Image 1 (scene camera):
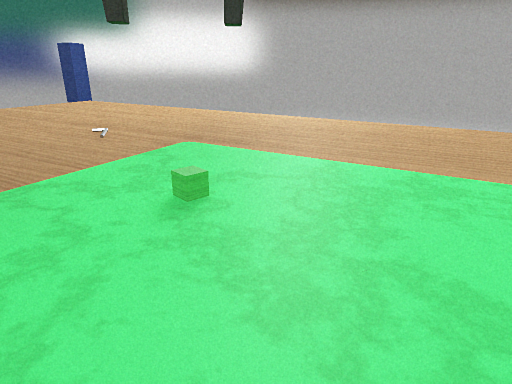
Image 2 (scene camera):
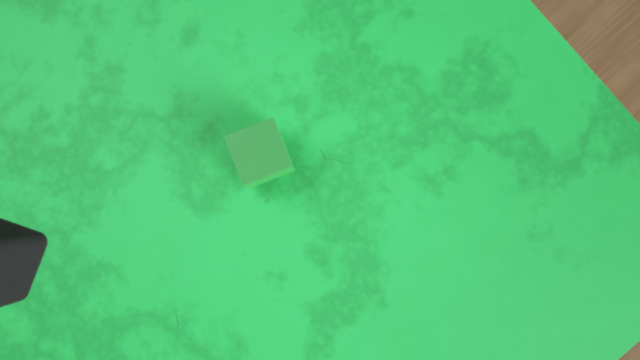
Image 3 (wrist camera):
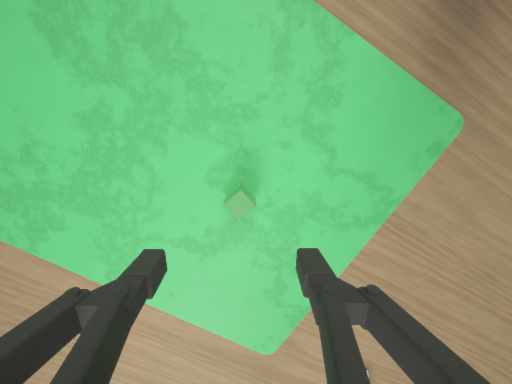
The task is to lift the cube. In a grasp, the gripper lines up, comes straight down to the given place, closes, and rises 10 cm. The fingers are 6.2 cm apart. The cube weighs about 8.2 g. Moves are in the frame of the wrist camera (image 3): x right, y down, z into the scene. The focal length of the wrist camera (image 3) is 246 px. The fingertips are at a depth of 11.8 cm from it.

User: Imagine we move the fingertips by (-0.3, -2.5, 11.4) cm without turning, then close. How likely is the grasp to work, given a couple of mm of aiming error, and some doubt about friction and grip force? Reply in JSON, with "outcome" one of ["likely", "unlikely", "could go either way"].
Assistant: {"outcome": "likely"}
